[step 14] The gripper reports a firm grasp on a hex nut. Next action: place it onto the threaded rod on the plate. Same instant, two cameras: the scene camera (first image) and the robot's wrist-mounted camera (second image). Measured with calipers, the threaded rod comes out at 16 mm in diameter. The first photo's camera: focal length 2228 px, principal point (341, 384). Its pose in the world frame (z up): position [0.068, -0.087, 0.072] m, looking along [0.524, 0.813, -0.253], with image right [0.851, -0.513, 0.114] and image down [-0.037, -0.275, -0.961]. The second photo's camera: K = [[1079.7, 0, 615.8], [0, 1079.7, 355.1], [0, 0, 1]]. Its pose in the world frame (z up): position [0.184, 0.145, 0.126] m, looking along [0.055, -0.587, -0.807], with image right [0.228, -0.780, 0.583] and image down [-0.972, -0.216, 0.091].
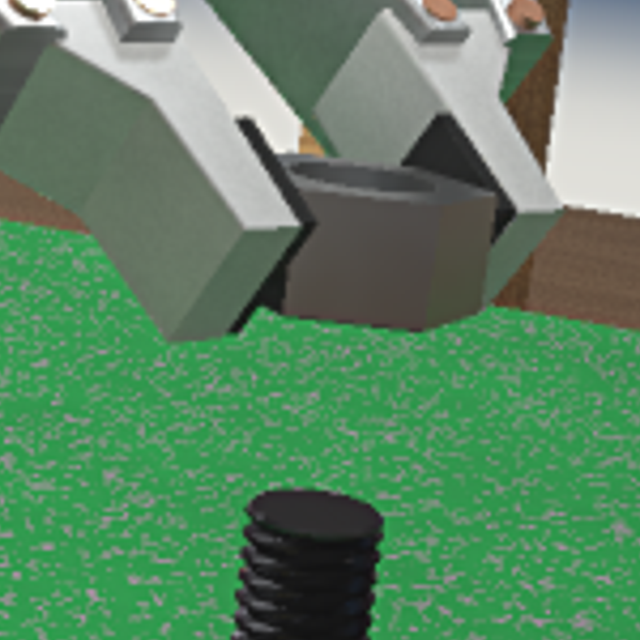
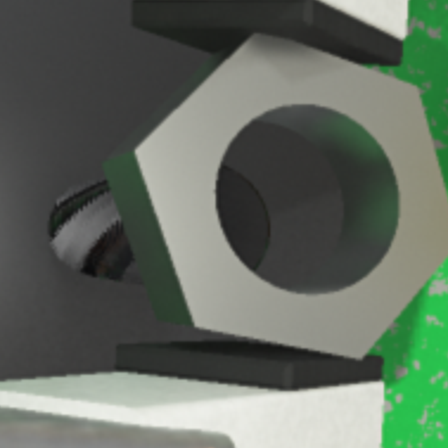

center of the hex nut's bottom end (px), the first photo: (346, 300)
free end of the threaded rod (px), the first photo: (315, 509)
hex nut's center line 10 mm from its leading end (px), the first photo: (358, 210)
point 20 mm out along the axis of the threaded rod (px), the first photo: (336, 335)
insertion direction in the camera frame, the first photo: [-0.11, 0.96, 0.25]
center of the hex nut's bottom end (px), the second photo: (262, 207)
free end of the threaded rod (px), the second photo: (205, 227)
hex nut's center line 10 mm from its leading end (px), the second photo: (297, 202)
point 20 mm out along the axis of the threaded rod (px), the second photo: (259, 226)
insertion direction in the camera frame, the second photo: [-0.58, -0.09, 0.81]
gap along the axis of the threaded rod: 24 mm
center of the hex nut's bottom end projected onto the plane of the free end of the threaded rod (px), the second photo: (197, 211)
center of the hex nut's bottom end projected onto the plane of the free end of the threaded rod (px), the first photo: (322, 504)
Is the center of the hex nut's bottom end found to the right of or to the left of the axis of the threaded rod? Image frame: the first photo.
right
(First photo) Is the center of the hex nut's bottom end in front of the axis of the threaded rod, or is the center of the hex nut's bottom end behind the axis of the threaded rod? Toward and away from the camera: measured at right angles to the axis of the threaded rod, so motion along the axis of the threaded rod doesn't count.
behind
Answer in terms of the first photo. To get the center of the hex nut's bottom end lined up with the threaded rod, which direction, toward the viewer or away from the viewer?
toward
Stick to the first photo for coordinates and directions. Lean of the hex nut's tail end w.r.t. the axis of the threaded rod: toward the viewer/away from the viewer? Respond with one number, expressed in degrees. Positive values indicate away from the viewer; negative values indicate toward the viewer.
0.9
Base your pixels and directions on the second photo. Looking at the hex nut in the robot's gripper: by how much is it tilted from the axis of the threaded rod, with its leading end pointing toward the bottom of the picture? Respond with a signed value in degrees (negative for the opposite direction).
1.3
